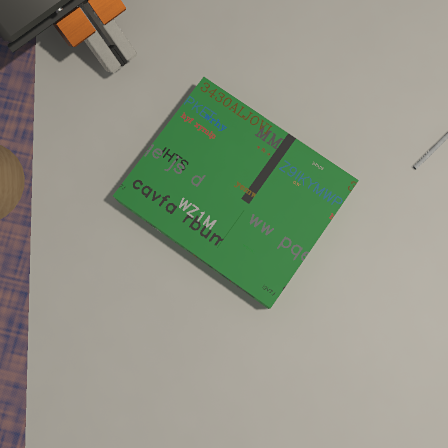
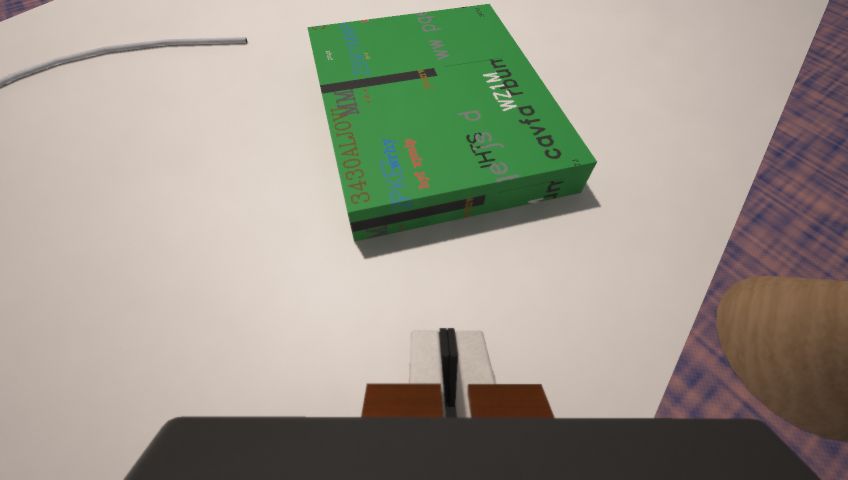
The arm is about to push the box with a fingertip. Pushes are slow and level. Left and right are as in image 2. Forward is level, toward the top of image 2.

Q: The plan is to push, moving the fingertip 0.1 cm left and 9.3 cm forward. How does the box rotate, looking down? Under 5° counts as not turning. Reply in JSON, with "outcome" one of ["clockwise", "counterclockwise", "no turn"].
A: {"outcome": "no turn"}

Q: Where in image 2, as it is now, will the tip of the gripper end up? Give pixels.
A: (438, 157)

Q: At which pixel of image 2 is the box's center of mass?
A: (432, 103)

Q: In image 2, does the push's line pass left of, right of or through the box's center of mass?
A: Through it
